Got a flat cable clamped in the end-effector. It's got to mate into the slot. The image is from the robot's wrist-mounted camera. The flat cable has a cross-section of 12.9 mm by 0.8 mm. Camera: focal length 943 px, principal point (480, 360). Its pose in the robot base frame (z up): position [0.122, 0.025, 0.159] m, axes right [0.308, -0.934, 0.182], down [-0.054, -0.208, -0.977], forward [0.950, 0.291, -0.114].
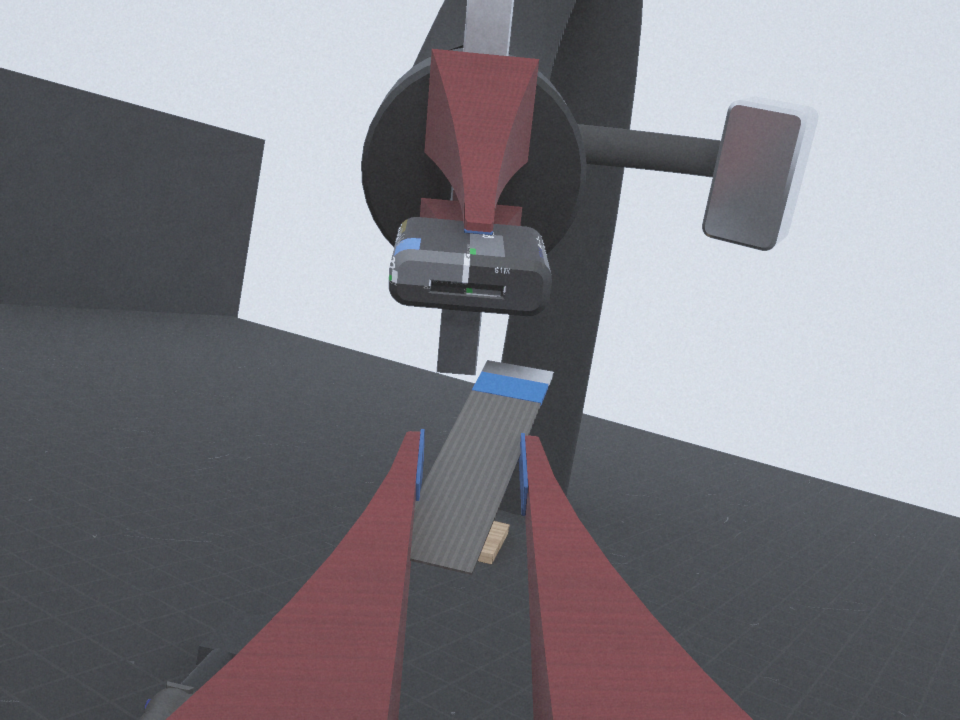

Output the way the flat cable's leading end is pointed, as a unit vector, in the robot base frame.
[0.87, 0.08, 0.49]

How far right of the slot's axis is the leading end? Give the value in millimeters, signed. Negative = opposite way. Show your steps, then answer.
Leading end at (519, 367), slot at (467, 289)
Gap along the axis ≈ 10.2 mm
Pushed straight in, it lands at (517, 346)
Its miss has a component of 46.5 px right
Scale that way ≈ 5.09 px/mm
Offset = 46.5 / 5.09 = 9.1 mm
So: 9.1

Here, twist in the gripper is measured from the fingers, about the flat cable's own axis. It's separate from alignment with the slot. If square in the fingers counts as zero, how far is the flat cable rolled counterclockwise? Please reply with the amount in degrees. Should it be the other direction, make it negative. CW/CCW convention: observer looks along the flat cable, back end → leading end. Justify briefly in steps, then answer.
Across its leading end, its midline runs from (487, 361) to (553, 373)
Square in the fingers, that would run from (487, 360) to (553, 374)
So it's rolled about 2° counterclockwise
So: 2

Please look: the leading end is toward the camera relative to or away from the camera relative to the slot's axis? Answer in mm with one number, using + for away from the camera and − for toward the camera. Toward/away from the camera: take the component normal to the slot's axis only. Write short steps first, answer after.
Leading end at (519, 367), slot at (467, 289)
Gap along the axis ≈ 10.2 mm
Pushed straight in, it lands at (517, 346)
Its miss has a component of 60.5 px away from the camera
Scale that way ≈ 4.76 px/mm
Offset = 60.5 / 4.76 = 12.7 mm
So: 12.7

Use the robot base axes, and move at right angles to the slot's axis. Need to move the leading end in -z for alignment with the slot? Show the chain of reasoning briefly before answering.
Move right ≈ -9.1 mm, along [0.30, -0.92, 0.25]
Move away from the camera ≈ -12.7 mm, along [0.35, -0.14, -0.93]
z: -9.1 × 0.25 + -12.7 × -0.93 = 9.5 mm
So: No

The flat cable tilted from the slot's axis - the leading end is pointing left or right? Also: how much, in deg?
18° right

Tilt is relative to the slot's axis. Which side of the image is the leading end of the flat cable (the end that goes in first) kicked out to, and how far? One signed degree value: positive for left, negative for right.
-18°

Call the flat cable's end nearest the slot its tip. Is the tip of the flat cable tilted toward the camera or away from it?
toward

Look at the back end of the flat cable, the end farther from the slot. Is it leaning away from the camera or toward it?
Away

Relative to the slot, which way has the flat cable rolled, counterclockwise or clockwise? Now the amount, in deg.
3° counterclockwise

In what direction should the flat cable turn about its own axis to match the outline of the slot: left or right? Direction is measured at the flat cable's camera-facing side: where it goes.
Right

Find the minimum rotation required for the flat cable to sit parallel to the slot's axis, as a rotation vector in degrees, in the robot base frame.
[-9, 11, 14]
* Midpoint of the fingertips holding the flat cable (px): (472, 445)
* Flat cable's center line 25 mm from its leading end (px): (482, 448)
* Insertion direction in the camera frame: [-0.01, -0.40, 0.92]
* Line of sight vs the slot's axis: 19°
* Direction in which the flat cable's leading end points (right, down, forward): [0.28, -0.54, 0.79]
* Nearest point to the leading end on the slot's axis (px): (467, 307)
